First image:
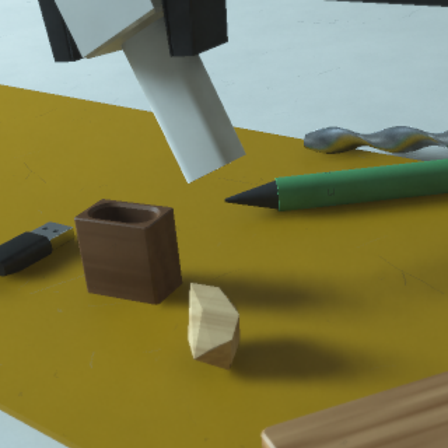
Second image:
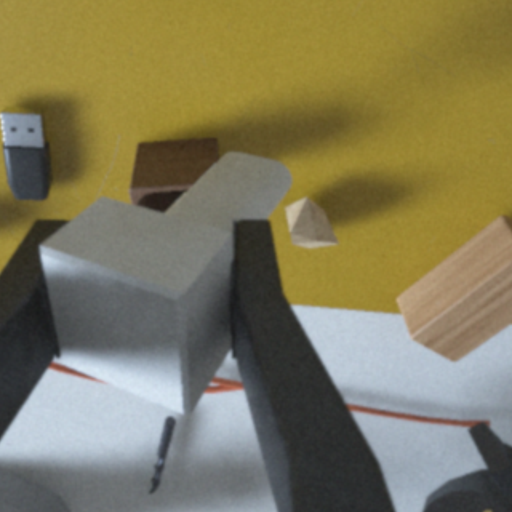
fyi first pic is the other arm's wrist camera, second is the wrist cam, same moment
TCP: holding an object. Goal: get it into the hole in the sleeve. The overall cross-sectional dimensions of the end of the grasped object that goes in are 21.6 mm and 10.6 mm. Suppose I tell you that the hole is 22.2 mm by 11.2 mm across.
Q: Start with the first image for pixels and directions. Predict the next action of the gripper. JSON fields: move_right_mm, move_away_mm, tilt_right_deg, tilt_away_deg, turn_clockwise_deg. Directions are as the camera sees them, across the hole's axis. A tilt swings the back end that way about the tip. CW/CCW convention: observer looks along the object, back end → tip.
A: {"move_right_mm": -29.9, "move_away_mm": -1.7, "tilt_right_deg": 19, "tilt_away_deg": -21, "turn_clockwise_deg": -2}
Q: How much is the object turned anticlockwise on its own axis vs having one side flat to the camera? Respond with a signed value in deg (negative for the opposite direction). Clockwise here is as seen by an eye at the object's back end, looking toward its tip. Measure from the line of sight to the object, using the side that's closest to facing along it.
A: -35
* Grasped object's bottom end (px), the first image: [216, 169]
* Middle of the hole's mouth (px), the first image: [123, 212]
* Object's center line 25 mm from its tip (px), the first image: [180, 92]
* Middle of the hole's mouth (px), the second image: [176, 207]
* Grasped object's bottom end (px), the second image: [255, 172]
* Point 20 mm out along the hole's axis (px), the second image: [173, 252]
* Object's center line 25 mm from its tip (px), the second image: [214, 220]
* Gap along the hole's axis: 9.5 mm
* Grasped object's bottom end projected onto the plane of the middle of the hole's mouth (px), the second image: [253, 153]
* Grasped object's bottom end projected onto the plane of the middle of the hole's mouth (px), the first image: [219, 198]
